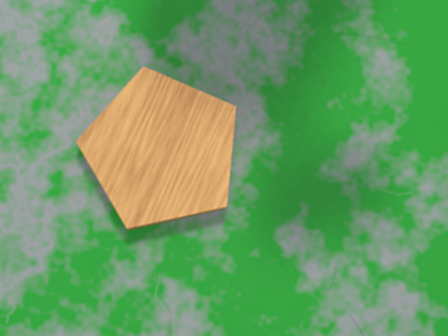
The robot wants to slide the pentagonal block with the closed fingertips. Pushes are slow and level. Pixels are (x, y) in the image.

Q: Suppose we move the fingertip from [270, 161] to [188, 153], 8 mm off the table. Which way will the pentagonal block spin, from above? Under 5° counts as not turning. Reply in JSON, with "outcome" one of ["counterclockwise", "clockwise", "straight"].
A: {"outcome": "straight"}
